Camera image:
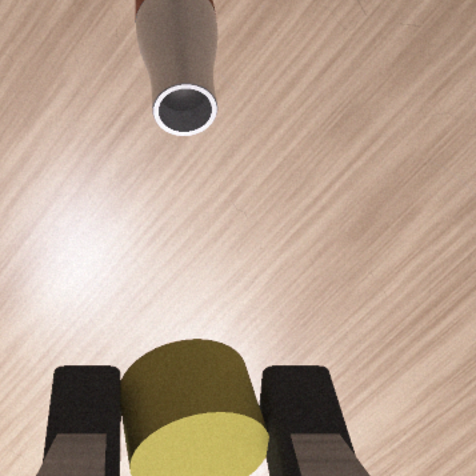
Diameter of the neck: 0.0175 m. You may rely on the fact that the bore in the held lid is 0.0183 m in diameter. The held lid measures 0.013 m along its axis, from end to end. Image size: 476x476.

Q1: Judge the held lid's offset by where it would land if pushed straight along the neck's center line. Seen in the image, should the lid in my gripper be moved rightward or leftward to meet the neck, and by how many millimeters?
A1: Rightward, 5 mm
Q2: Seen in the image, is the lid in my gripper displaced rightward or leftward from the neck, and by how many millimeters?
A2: Leftward, 5 mm
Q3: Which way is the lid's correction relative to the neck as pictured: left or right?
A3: Right
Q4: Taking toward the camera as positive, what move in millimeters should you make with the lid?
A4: -9 mm
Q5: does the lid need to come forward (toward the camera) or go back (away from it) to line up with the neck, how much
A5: back, 9 mm
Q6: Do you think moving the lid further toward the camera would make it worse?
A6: Yes
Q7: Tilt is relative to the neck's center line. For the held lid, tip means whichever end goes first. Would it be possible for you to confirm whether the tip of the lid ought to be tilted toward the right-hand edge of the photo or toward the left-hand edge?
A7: It ought to be tilted toward the right-hand edge.
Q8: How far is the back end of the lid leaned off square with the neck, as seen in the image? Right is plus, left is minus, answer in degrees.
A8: 8.7°
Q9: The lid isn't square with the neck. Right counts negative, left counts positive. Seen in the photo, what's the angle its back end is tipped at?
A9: -8.7°
